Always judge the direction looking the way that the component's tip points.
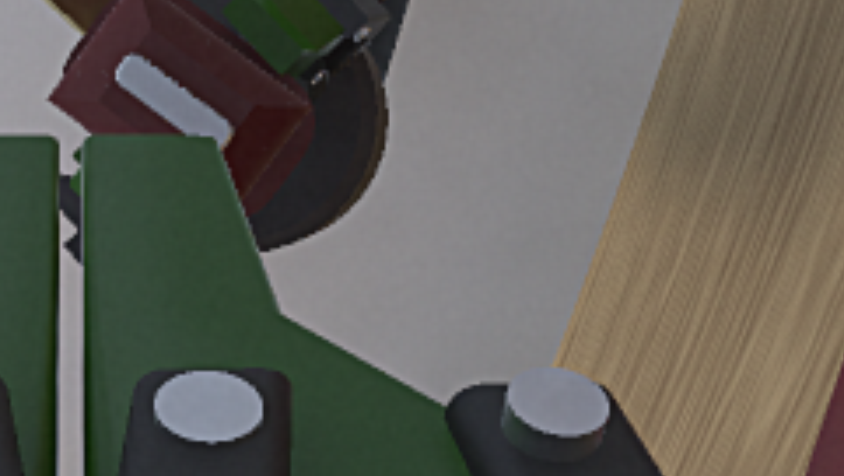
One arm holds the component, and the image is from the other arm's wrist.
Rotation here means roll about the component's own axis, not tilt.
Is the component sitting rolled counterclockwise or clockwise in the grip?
clockwise

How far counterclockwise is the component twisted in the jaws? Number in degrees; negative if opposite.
-10
